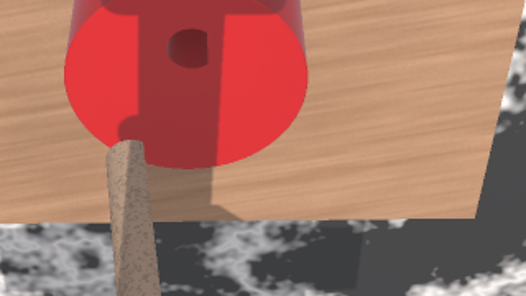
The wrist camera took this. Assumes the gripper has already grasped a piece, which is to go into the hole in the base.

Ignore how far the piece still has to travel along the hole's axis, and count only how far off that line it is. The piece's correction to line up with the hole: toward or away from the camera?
Toward
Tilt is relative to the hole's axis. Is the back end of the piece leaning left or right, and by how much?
Right, 7°
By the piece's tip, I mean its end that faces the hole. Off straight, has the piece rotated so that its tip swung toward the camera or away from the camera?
Away from the camera
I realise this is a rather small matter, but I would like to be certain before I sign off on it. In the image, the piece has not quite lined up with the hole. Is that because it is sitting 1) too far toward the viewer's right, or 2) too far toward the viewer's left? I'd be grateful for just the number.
2
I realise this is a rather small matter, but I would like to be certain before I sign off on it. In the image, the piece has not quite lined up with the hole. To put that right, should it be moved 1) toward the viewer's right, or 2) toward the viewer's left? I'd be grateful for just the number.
1
